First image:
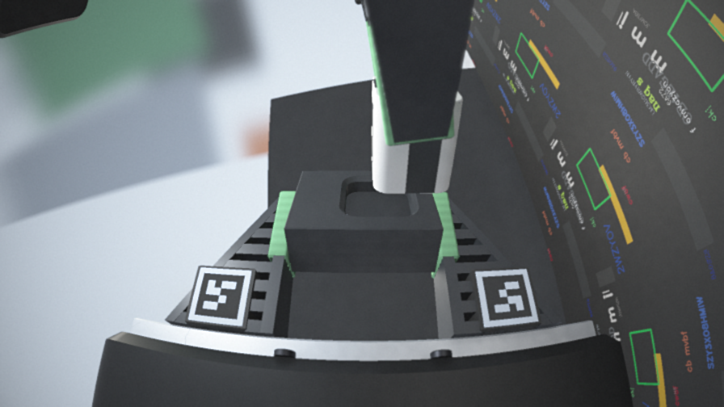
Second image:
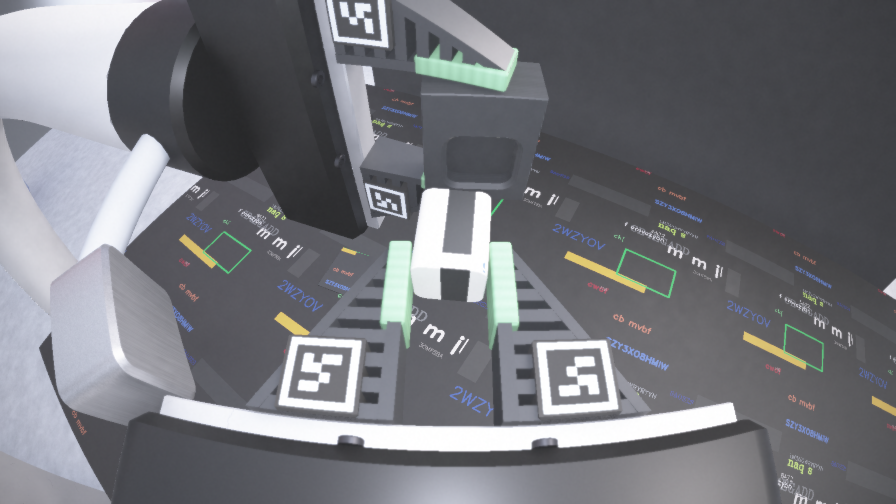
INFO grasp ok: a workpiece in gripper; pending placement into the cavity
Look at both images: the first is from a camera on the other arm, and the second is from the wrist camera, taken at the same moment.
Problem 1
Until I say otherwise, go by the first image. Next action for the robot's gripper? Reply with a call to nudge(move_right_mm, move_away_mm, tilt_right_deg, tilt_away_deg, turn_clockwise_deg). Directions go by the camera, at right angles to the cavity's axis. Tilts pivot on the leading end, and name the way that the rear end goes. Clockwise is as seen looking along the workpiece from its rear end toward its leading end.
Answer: nudge(-7.8, 5.9, 0, 5, 1)

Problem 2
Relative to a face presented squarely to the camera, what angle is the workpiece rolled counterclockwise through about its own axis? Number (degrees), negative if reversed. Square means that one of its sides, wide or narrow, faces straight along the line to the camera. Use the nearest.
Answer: 9.9

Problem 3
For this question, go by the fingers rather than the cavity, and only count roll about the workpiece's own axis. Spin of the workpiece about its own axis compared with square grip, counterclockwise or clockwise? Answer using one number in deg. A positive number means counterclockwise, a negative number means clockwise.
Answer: 0.0

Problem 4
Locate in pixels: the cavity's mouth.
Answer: (378, 194)

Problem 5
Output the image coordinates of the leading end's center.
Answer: (408, 172)

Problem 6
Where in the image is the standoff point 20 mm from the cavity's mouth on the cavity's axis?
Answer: (380, 129)

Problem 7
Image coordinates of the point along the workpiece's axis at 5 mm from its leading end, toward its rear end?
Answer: (409, 155)

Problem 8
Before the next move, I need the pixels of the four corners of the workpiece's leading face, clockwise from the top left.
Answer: (371, 154), (436, 154), (451, 193), (373, 194)

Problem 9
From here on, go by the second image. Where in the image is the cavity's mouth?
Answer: (480, 164)

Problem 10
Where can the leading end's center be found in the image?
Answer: (456, 210)

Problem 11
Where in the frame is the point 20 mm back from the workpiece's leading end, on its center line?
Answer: (449, 274)

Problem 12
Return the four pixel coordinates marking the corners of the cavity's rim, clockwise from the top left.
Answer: (446, 139), (520, 141), (510, 187), (446, 185)

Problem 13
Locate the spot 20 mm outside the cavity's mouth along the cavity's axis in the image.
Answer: (483, 223)

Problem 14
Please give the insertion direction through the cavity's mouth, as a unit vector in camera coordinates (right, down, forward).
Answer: [0.02, -0.87, 0.50]

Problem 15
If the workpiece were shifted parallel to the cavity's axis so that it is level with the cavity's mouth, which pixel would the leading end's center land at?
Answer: (456, 180)

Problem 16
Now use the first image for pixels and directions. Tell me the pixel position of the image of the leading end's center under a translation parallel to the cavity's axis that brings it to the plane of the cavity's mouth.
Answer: (405, 207)

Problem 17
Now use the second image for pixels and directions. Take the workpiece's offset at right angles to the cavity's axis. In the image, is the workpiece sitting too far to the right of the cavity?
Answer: No

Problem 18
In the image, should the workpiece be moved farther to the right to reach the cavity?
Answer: Yes
